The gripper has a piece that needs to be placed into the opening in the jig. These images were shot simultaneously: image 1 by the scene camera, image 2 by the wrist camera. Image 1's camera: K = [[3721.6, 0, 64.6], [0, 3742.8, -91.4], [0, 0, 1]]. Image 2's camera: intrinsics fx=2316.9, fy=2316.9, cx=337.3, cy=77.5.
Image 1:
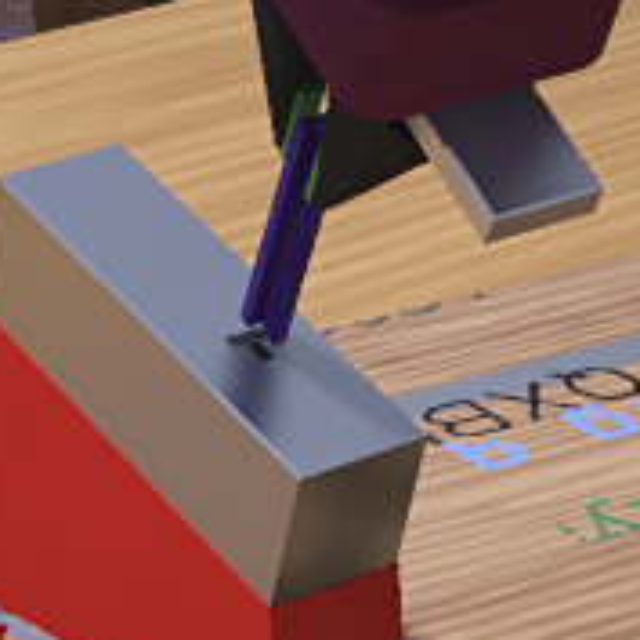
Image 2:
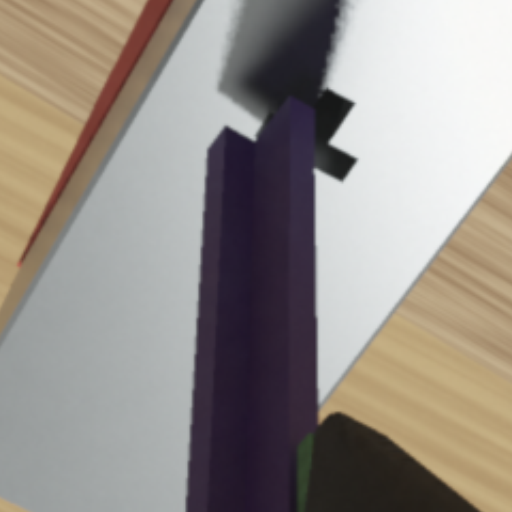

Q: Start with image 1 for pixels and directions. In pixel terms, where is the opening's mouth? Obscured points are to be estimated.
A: [255, 346]

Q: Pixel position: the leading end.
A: [269, 328]

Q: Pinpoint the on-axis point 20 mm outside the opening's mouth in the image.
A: [276, 245]

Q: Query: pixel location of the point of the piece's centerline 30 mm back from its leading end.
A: [303, 210]

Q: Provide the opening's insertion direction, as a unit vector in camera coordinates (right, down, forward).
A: [-0.15, 0.85, 0.51]

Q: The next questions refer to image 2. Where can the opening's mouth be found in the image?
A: [319, 128]

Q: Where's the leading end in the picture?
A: [274, 134]

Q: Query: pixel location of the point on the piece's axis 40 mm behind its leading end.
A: [270, 498]

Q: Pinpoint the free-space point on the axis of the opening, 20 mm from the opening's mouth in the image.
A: [253, 312]

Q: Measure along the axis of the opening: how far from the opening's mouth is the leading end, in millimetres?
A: 2 mm

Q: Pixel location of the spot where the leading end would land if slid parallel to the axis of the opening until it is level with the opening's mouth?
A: [282, 115]

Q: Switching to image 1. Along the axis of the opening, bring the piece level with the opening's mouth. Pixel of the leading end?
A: [266, 339]

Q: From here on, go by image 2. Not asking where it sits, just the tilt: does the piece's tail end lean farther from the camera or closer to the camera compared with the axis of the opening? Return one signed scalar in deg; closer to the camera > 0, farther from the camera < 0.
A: 11

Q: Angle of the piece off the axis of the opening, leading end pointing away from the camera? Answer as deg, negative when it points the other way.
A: 11

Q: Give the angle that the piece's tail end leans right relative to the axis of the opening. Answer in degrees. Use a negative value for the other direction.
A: 11

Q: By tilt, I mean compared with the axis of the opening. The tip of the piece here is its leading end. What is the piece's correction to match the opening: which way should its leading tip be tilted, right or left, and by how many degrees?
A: Right, 11 degrees

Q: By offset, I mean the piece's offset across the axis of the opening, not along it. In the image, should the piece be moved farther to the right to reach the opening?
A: Yes

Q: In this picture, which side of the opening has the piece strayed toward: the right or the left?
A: It has strayed toward the left.

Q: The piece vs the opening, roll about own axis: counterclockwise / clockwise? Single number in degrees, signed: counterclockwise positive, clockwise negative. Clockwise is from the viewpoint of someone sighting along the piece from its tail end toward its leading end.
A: -7

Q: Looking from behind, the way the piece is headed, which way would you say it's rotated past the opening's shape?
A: Clockwise.
